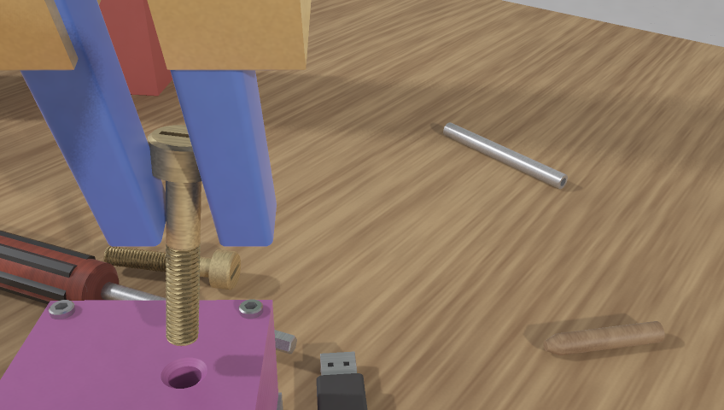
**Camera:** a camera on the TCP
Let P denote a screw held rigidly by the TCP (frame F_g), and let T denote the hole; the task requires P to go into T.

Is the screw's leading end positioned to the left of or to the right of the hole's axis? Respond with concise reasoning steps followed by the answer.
Tip at (182, 337), hole at (184, 372)
Gap along the axis ≈ 8.5 mm
Pushed straight in, it lands at (186, 363)
Its miss has a component of 3.3 px to the right
Scale that way ≈ 4.11 px/mm
Offset = 3.3 / 4.11 = 0.8 mm
=> right
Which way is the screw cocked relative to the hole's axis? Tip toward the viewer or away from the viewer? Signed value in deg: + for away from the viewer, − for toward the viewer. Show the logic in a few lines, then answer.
Tip at (182, 337)
50 mm back along its center line: (183, 150)
If it were straight, that would be at (156, 154)
The difference has a component of 2.2 px away from the viewer
At about 1.83 px/mm, that's 2.2 / 1.83 = 1.2 mm
Its tail end leans asin(1.2 / 50) = 1° that way, so its tip points toward the viewer
=> -1
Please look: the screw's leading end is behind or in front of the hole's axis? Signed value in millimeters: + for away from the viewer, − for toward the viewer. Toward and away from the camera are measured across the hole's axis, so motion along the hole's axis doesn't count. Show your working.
Tip at (182, 337), hole at (184, 372)
Gap along the axis ≈ 8.5 mm
Pushed straight in, it lands at (186, 363)
Its miss has a component of 8.6 px away from the viewer
Scale that way ≈ 2.6 px/mm
Offset = 8.6 / 2.6 = 3.3 mm
=> 3.3
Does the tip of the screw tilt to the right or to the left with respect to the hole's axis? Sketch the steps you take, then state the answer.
Tip at (182, 337)
50 mm back along its center line: (183, 150)
If it were straight, that would be at (156, 154)
The difference has a component of 28.2 px to the right
At about 4.76 px/mm, that's 28.2 / 4.76 = 5.9 mm
Its tail end leans asin(5.9 / 50) = 7° that way, so its tip points to the left
=> left
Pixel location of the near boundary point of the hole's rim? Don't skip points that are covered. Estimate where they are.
(185, 383)
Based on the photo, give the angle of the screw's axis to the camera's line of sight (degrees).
54
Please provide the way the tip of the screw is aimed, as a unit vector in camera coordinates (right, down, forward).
[-0.12, 0.90, 0.42]
